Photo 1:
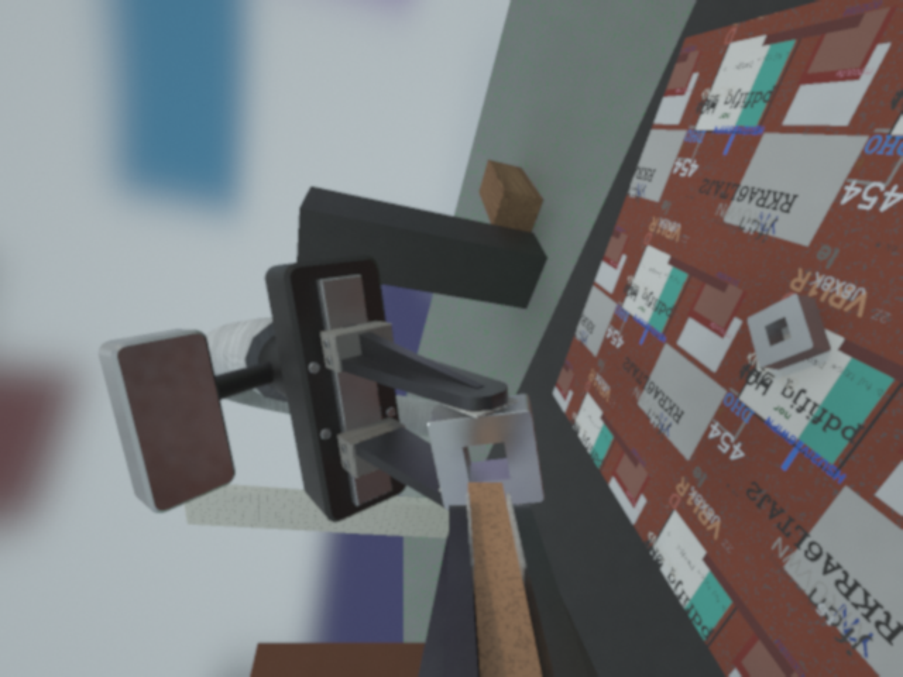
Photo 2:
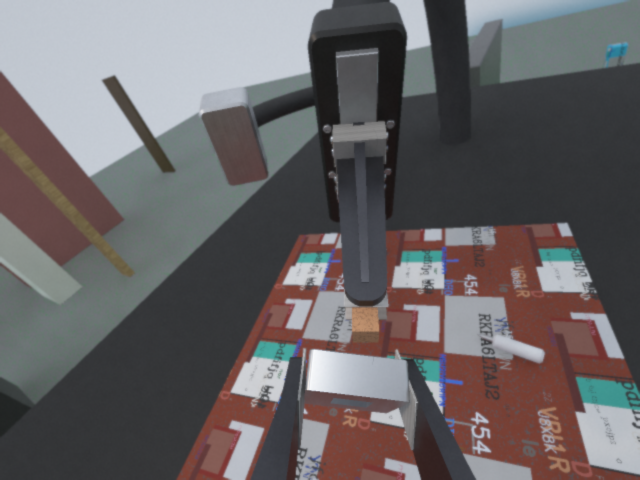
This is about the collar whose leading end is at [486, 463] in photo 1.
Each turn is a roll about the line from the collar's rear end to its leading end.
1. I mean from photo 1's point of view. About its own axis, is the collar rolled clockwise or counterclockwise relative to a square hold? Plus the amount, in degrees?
Counterclockwise, 4°
